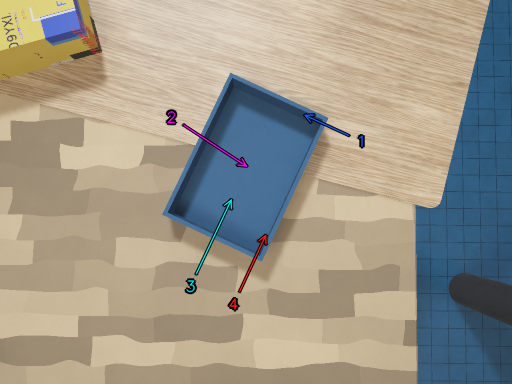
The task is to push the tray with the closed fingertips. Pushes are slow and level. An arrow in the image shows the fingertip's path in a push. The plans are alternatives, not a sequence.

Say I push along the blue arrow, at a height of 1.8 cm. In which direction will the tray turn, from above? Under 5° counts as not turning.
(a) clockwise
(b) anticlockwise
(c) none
b

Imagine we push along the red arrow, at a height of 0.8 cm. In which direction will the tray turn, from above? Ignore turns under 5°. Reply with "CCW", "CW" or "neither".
CCW

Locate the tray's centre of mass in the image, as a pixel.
[246, 168]
